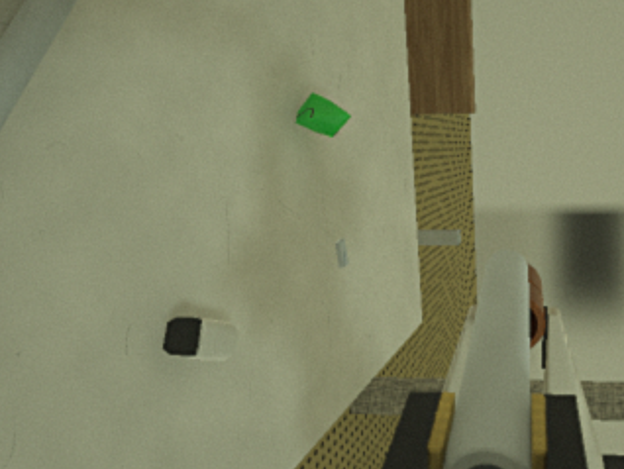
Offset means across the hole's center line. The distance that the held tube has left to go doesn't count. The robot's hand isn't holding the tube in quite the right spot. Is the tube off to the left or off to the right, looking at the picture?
It's off to the left.
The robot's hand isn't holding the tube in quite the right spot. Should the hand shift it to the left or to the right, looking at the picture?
It should shift it to the right.
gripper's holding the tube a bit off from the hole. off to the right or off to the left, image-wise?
to the left
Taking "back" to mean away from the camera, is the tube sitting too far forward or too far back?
too far forward
